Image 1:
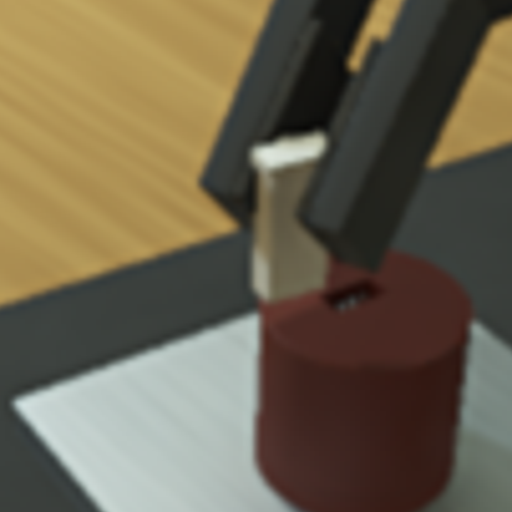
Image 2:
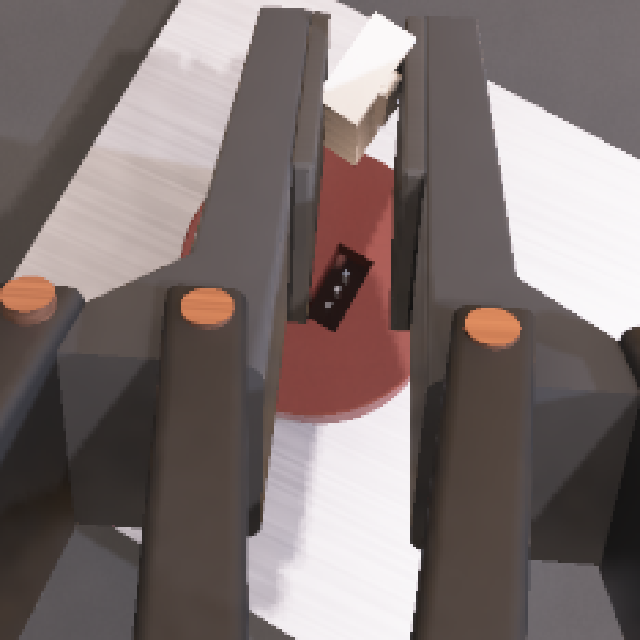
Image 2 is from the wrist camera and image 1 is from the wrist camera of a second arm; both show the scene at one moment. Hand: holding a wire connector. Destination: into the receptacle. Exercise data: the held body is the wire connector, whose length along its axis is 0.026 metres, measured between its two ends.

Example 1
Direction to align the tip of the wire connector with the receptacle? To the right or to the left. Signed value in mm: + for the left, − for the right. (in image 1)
-10.9
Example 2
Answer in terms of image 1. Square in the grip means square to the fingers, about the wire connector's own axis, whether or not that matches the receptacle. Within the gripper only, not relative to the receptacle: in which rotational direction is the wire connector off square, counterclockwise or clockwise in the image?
Clockwise
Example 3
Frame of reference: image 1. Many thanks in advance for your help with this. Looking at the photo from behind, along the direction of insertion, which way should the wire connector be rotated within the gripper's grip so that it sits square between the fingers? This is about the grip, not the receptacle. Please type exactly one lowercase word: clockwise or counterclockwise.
counterclockwise
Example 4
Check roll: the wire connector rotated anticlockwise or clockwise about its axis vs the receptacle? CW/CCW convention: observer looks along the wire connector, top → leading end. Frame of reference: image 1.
clockwise
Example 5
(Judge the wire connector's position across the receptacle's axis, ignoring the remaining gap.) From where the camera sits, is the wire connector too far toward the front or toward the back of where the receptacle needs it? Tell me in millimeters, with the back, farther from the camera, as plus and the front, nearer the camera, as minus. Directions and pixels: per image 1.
-16.9 mm
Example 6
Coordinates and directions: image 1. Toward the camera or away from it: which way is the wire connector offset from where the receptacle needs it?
Toward
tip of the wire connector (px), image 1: [289, 288]
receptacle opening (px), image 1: [353, 294]
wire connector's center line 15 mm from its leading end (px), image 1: [292, 209]
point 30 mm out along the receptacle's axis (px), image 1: [365, 145]
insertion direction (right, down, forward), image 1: [-0.07, 0.86, 0.51]
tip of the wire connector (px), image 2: [361, 123]
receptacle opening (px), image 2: [337, 287]
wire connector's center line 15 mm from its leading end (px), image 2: [363, 92]
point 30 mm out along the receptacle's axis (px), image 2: [333, 253]
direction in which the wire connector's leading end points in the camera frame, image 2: [0.04, 0.21, 0.98]
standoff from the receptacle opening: 12.1 mm
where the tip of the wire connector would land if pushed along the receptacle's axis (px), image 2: [361, 144]
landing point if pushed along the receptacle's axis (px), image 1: [286, 348]
